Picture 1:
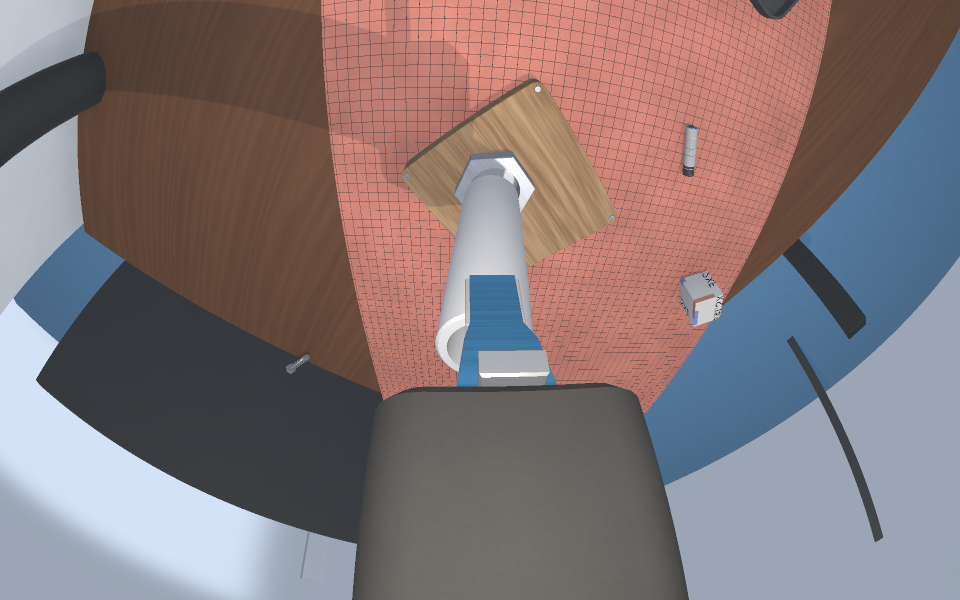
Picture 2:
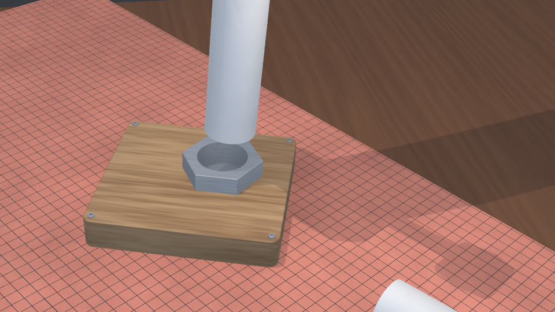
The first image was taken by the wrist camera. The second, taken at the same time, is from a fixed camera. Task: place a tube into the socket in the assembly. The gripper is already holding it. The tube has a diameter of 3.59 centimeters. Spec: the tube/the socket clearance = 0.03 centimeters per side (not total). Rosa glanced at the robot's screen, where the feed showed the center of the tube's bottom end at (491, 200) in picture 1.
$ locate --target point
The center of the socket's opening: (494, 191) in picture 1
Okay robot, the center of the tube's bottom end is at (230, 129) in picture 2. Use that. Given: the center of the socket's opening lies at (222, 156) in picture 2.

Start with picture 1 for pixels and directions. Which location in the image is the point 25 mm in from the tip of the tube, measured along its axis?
(490, 217)

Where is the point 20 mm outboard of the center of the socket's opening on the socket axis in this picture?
(495, 203)

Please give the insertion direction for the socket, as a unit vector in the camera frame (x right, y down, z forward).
[0.00, -0.67, 0.74]

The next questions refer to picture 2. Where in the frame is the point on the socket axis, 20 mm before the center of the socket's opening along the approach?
(222, 132)

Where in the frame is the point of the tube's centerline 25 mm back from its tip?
(232, 99)

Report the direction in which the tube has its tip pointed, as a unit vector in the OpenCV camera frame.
[-0.10, 0.82, 0.57]

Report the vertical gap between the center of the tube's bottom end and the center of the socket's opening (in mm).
23.1

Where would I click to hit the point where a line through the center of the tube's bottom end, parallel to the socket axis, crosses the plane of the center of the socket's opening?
(229, 156)

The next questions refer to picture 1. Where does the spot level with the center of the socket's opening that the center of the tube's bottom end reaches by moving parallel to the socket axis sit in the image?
(490, 186)

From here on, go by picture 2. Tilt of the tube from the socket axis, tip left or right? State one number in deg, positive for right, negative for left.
-3.1

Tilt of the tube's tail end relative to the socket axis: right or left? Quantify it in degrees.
3.1° right

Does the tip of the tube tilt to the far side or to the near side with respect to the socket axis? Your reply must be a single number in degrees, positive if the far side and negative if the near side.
-0.2

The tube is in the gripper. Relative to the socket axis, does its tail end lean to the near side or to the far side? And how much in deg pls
0.2° to the far side

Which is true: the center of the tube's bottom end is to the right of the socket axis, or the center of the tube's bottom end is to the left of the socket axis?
Right

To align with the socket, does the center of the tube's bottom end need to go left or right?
Left
